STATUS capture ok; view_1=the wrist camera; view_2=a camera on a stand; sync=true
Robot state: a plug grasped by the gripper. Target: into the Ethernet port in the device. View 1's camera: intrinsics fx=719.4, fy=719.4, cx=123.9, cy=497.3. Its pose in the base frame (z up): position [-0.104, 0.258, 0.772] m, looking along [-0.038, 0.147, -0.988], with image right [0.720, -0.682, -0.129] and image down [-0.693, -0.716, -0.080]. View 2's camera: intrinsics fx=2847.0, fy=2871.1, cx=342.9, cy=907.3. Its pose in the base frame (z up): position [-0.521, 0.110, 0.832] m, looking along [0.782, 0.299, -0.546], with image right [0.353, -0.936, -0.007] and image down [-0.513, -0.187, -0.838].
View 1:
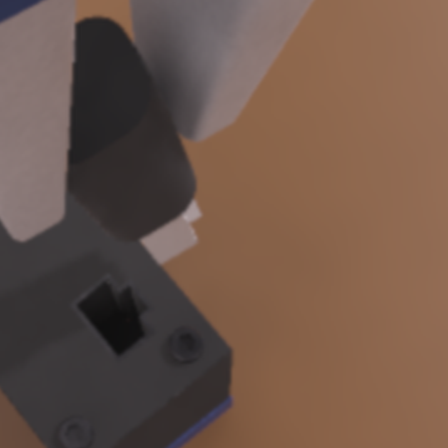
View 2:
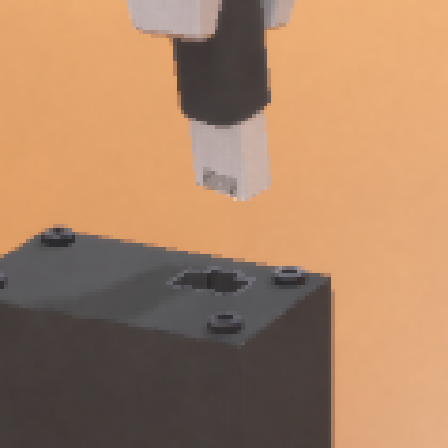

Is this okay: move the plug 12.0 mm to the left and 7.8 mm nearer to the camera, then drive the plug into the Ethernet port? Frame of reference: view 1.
No. Tilt the plug's rear end 9° to the right and 5° further from the camera, pivoting on its tip. Turn it 13° anticlockwise, as seen from its rear end. Then make that move, and push it straight in.
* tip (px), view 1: [162, 220]
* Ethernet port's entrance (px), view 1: [112, 318]
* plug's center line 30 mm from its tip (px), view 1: [108, 134]
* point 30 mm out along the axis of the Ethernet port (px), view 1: [79, 242]
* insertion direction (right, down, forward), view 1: [0.13, 0.08, 0.99]
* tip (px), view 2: [233, 186]
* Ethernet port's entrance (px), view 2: [211, 282]
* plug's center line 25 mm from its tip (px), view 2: [219, 51]
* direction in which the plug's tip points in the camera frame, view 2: [0.07, 0.73, 0.68]
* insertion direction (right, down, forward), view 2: [0.01, 0.84, 0.55]
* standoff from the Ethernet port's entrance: 12.2 mm
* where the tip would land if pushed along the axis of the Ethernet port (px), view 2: [235, 254]
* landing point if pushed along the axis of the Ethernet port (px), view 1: [168, 254]
